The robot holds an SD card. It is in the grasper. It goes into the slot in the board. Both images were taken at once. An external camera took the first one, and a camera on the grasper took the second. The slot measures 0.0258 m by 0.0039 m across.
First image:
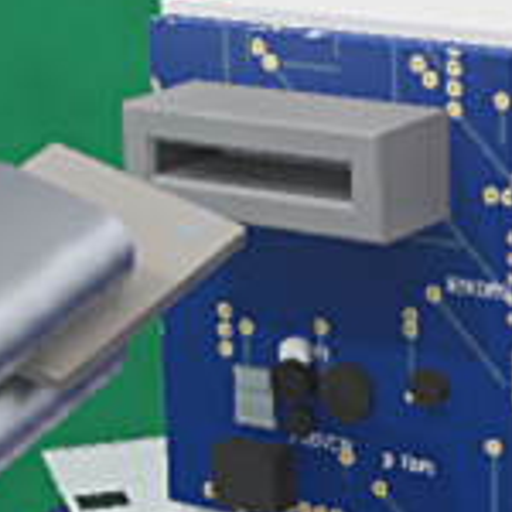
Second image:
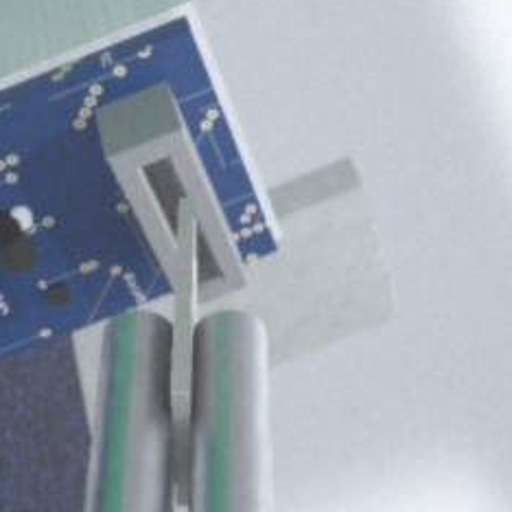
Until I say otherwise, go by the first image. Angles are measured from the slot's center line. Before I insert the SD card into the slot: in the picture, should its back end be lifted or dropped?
Lifted
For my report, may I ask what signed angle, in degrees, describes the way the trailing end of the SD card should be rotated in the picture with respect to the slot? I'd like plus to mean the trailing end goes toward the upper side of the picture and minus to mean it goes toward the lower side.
+13°
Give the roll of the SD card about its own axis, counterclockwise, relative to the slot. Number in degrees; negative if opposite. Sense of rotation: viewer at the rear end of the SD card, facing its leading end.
-18
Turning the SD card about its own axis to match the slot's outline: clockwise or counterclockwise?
counterclockwise
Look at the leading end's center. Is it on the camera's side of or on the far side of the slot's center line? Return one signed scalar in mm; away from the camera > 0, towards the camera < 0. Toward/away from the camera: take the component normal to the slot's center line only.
3.6
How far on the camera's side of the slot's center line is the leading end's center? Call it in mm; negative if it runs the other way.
-3.6
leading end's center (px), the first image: (149, 191)
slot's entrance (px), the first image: (247, 172)
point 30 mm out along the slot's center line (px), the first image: (67, 235)
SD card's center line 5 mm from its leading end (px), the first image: (121, 213)
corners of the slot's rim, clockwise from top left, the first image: (150, 142), (347, 167), (348, 203), (152, 176)
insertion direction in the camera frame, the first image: [0.51, -0.21, 0.83]
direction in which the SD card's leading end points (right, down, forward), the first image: [0.47, -0.43, 0.77]
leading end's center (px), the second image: (189, 259)
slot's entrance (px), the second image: (183, 227)
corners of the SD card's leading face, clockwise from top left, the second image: (179, 197), (194, 197), (197, 315), (183, 315)
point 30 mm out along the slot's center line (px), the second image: (224, 368)
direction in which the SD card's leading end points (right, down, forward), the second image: [0.00, -0.68, 0.74]
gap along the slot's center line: 11.9 mm
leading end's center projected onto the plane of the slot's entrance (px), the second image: (174, 209)
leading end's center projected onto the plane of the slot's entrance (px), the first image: (217, 168)
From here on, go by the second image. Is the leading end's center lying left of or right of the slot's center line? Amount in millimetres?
0.5 mm left
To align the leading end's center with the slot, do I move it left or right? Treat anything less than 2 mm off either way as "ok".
ok
